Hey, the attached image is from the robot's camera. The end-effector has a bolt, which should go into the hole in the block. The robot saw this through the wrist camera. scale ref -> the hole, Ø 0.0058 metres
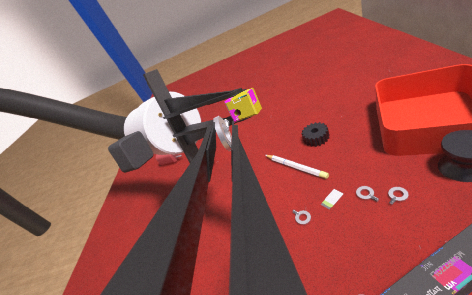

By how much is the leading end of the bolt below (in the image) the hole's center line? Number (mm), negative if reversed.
-2

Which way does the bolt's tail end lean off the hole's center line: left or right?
right

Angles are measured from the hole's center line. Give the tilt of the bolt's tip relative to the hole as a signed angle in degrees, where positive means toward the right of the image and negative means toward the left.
-16°
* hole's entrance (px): [237, 112]
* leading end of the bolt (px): [225, 123]
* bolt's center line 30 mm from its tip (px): [223, 140]
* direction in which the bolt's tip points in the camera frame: [0.00, -0.42, 0.91]
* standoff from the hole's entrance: 31 mm
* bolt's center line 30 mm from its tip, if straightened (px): [208, 139]
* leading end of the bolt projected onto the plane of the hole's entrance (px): [238, 110]
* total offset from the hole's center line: 2 mm
